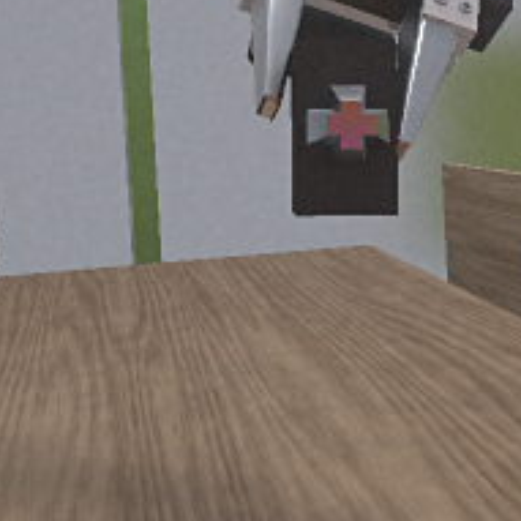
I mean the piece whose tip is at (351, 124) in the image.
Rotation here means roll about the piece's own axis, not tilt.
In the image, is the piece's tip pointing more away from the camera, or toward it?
Toward

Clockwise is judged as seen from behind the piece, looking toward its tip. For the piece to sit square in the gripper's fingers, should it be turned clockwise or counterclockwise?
Counterclockwise

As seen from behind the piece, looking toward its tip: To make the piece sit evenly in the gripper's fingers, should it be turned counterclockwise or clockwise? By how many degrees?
Counterclockwise, 18.8°

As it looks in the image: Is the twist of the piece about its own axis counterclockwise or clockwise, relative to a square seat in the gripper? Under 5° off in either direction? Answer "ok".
Counterclockwise

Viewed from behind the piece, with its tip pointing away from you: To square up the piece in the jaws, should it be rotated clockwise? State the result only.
No
